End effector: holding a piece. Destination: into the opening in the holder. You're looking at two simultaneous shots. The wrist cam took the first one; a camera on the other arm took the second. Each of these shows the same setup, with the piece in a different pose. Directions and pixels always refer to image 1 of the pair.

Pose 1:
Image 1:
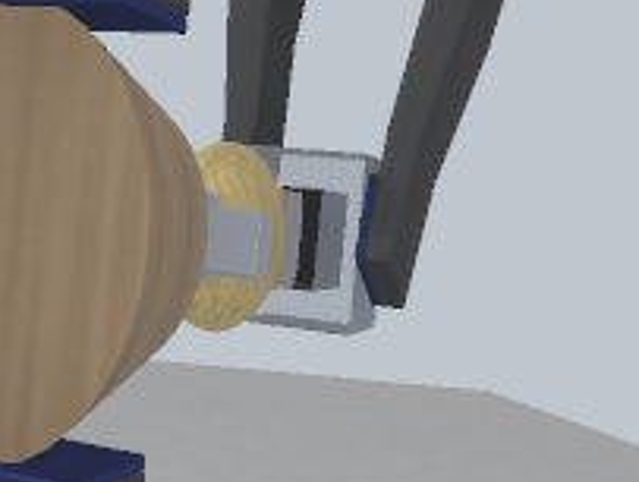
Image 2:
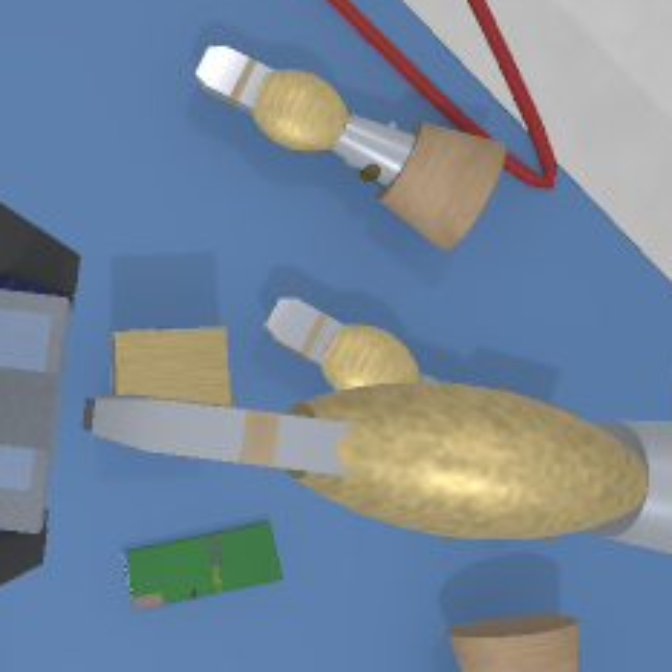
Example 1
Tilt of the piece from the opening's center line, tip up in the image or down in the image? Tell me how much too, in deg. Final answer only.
0 deg
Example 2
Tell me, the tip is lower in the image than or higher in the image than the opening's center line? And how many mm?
Lower, 0.1 mm
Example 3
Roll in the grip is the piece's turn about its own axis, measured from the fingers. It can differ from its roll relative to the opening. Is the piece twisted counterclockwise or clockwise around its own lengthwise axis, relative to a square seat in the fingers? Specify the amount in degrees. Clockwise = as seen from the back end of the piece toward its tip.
0 deg
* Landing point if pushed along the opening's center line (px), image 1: [296, 238]

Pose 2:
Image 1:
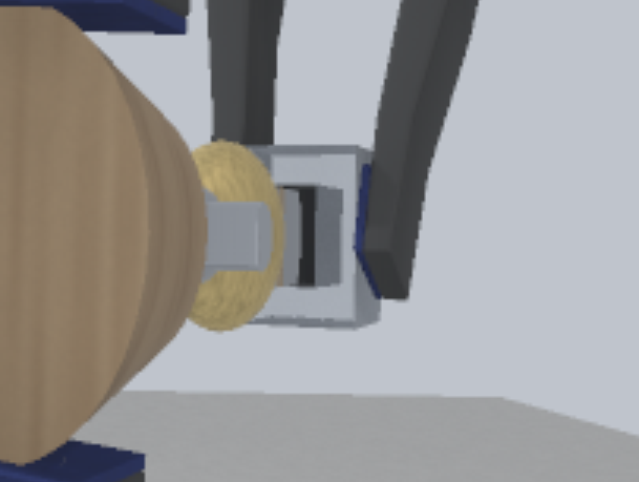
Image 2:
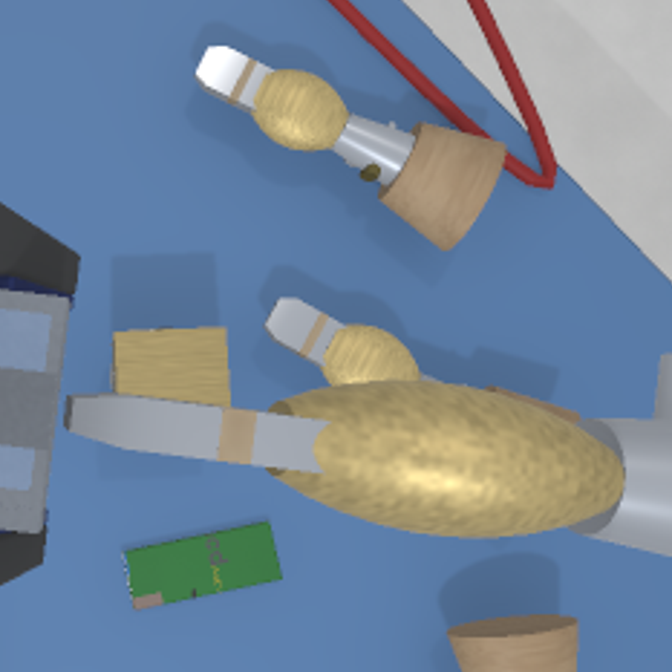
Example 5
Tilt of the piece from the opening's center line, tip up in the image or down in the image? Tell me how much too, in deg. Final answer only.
0 deg
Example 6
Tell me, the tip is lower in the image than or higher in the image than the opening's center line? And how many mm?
Lower, 0.4 mm
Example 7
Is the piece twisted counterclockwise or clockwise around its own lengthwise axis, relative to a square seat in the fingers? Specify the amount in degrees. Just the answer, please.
Counterclockwise, 5 deg
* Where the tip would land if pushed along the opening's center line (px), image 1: [293, 237]

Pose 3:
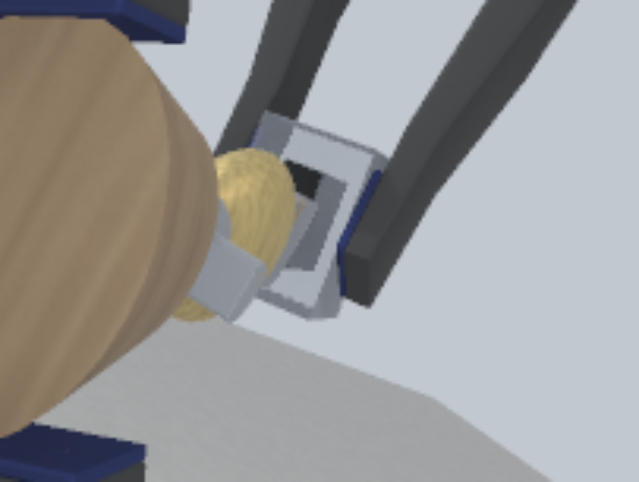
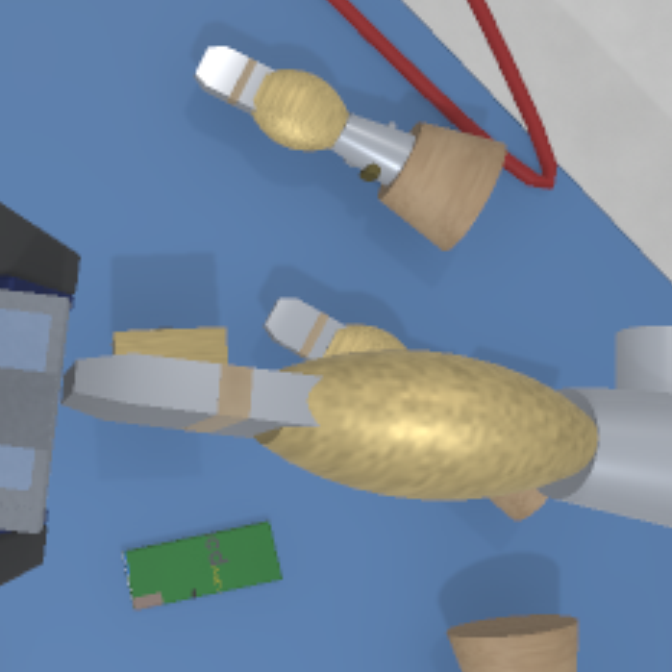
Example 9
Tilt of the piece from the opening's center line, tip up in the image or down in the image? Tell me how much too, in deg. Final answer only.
Up, 2 deg
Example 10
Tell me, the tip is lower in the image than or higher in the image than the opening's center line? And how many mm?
Lower, 4.5 mm
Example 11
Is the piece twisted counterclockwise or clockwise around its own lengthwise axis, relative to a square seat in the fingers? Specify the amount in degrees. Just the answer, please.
Clockwise, 25 deg
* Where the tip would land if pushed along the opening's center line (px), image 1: [293, 238]

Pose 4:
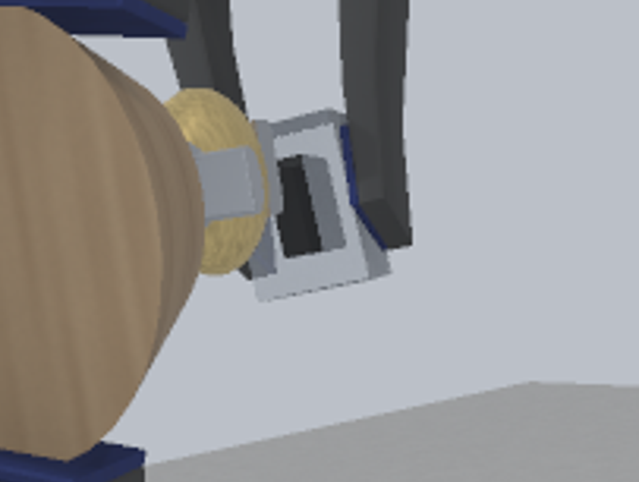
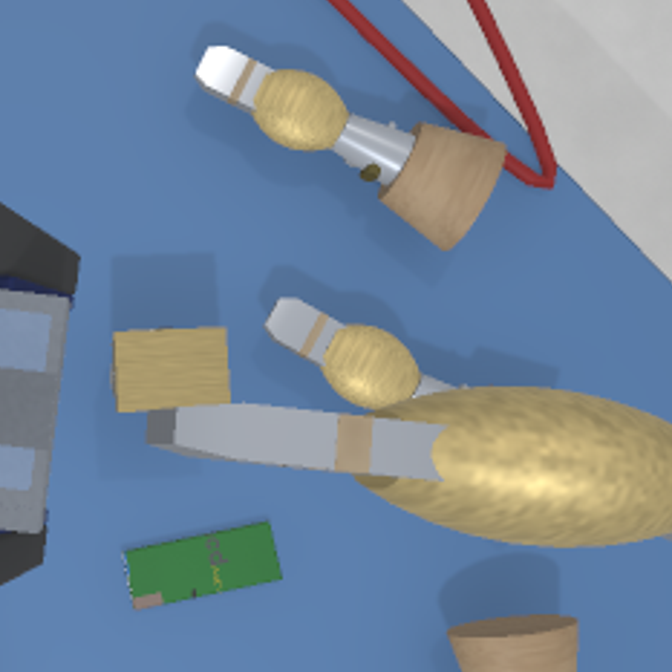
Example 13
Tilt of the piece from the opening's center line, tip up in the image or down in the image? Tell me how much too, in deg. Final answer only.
Up, 5 deg
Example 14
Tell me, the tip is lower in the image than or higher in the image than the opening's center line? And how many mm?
Higher, 7.3 mm
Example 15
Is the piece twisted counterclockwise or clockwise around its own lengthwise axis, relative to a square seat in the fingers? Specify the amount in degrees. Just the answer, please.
Counterclockwise, 14 deg
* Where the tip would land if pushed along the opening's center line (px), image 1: [283, 167]

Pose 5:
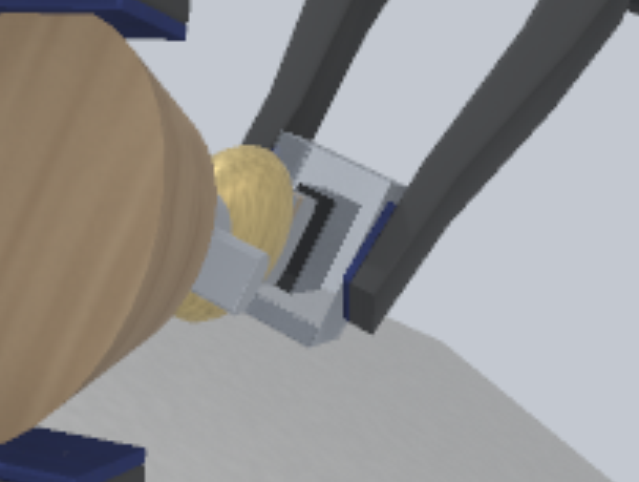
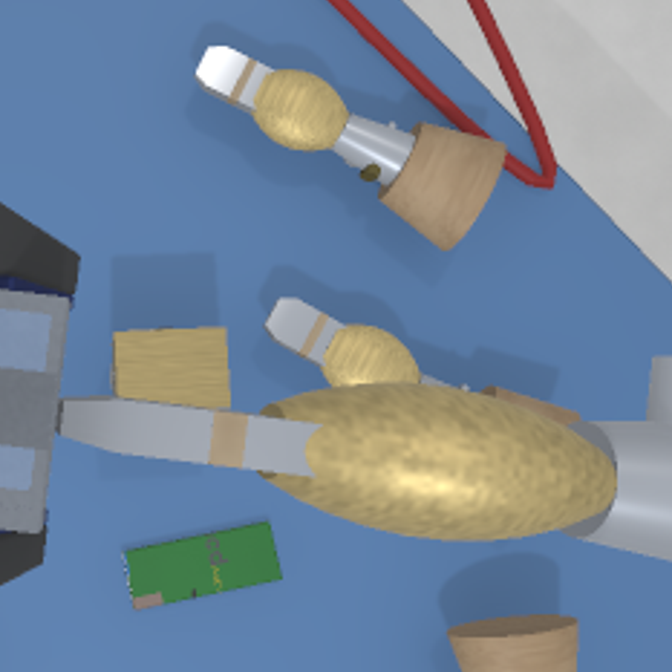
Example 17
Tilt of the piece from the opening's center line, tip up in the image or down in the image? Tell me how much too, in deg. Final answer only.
0 deg
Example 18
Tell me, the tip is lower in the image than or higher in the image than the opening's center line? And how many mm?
Higher, 0.5 mm
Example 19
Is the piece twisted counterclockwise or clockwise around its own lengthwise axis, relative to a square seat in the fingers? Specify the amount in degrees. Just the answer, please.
Clockwise, 21 deg
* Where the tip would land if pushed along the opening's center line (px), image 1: [292, 235]
